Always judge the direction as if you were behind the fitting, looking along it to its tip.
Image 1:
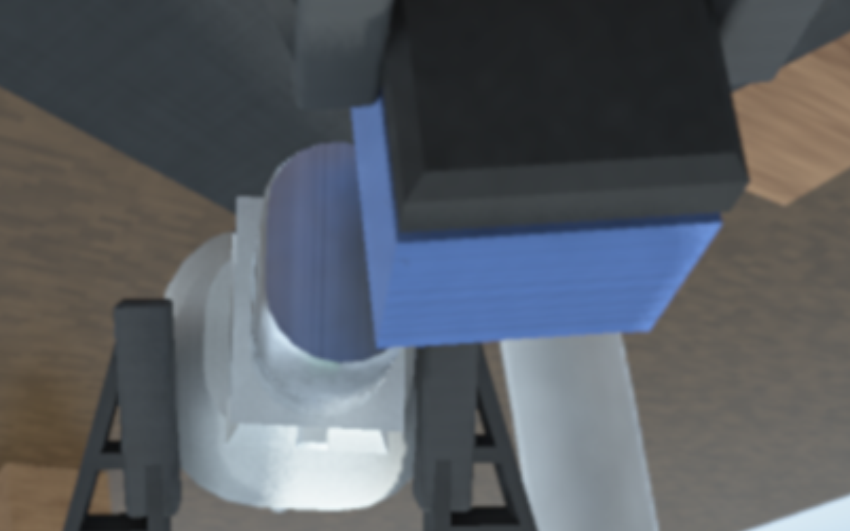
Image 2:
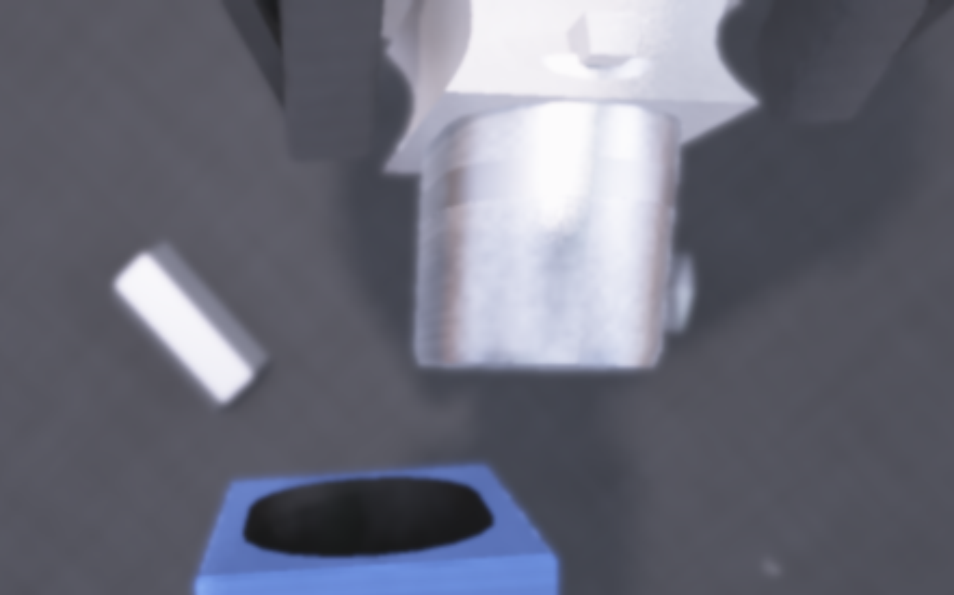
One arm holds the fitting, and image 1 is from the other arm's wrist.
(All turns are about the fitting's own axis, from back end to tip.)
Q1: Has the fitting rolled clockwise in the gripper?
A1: no

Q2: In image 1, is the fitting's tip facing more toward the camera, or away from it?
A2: toward
